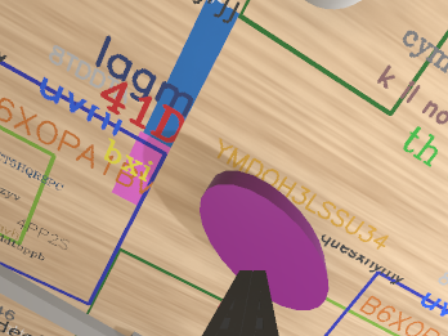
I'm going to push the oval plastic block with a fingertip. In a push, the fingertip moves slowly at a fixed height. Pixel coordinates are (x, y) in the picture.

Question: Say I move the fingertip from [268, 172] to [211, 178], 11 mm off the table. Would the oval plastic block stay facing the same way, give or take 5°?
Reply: No
